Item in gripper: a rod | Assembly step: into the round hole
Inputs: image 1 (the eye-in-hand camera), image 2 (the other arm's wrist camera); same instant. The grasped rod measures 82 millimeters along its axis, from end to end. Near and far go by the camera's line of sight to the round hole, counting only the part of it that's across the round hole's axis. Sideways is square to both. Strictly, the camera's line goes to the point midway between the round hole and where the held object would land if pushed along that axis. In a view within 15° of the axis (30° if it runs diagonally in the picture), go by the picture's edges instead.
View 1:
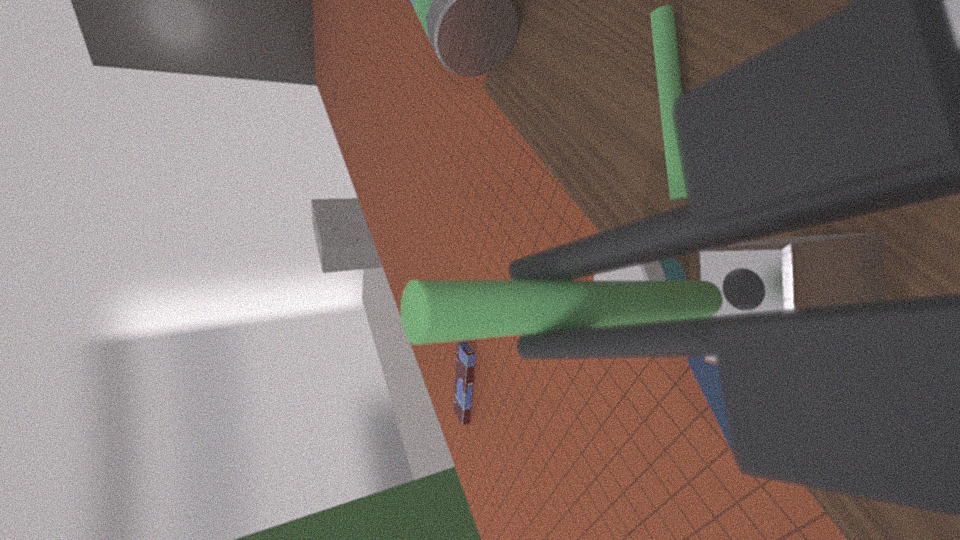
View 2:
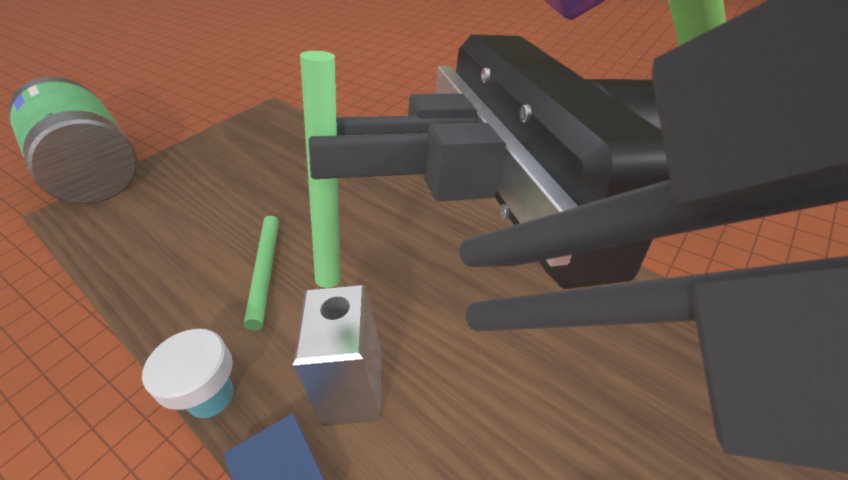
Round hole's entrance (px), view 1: (742, 289)
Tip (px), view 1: (704, 298)
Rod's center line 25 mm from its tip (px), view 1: (647, 301)
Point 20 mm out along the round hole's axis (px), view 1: (694, 298)
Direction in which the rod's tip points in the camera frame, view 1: [0.81, 0.02, 0.58]
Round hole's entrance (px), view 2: (335, 307)
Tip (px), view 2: (327, 279)
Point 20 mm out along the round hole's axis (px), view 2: (324, 274)
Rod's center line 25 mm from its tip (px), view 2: (325, 225)
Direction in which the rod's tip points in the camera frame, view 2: [-0.09, 0.80, 0.59]
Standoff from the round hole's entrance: 17.5 mm
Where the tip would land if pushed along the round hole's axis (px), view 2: (336, 308)
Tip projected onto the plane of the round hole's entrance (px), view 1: (745, 290)

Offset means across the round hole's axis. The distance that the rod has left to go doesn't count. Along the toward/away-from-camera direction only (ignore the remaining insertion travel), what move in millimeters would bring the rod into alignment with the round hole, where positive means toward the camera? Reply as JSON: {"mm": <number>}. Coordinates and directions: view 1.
{"mm": -0.7}

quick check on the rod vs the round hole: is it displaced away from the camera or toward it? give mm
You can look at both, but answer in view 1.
toward the camera, 0.7 mm

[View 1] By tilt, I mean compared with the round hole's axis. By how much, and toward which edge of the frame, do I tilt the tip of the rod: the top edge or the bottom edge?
4.2° toward the top edge

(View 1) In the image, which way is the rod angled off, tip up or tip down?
Tip down

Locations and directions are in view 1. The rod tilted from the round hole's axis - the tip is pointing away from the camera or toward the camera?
Away
